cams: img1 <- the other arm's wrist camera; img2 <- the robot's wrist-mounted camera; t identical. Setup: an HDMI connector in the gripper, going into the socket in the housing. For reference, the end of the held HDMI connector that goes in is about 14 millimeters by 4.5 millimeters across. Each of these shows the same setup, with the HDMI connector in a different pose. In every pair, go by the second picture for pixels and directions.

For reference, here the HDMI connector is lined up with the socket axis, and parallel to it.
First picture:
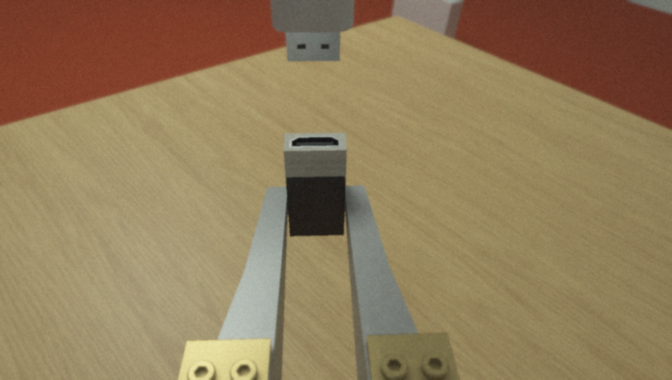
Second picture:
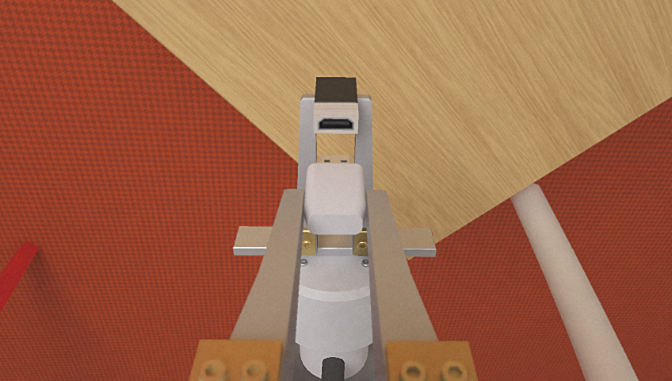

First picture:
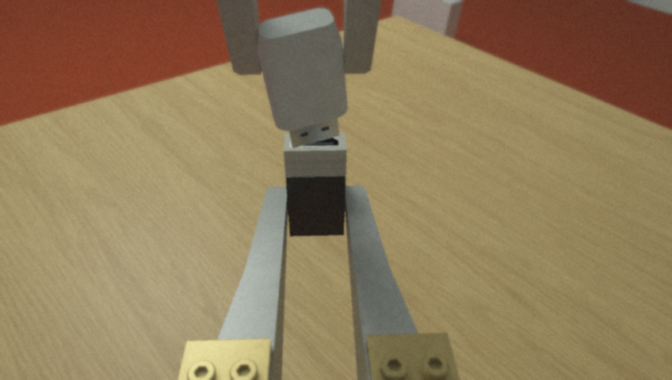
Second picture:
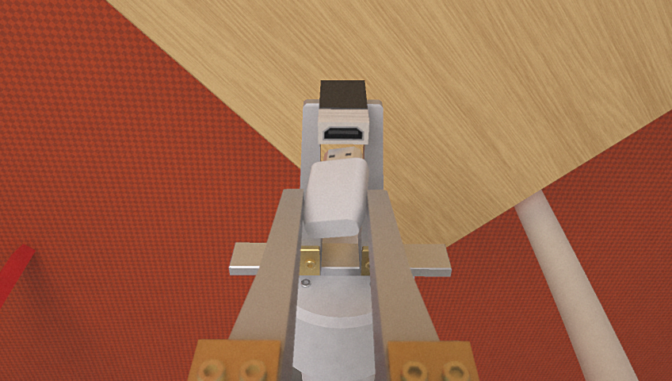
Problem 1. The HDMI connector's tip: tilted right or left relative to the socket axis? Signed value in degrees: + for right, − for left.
6
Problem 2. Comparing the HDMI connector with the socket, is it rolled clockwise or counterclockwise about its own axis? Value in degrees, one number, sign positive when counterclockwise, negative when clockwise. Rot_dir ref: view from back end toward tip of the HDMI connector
14
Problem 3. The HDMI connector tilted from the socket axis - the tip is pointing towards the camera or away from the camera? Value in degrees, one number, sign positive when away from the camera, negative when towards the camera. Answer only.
-9
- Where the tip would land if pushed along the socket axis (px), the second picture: (342, 145)
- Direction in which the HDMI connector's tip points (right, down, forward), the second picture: [0.11, -0.73, 0.68]

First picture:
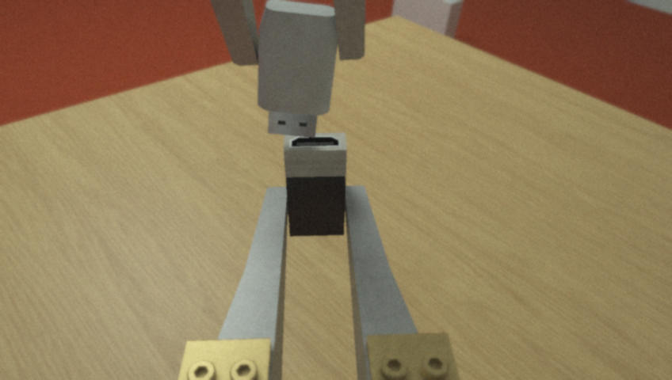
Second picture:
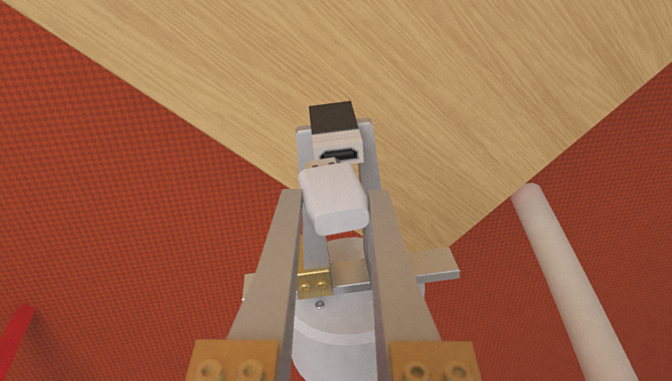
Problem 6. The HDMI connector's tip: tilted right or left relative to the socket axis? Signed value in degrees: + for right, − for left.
-6
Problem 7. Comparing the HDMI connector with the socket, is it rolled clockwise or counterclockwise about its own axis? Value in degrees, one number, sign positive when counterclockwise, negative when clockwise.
-1
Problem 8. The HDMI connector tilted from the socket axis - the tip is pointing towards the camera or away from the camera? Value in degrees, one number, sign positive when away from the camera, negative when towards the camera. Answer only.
1
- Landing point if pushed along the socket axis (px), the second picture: (321, 158)
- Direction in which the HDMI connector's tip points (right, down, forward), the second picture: [-0.20, -0.54, 0.82]
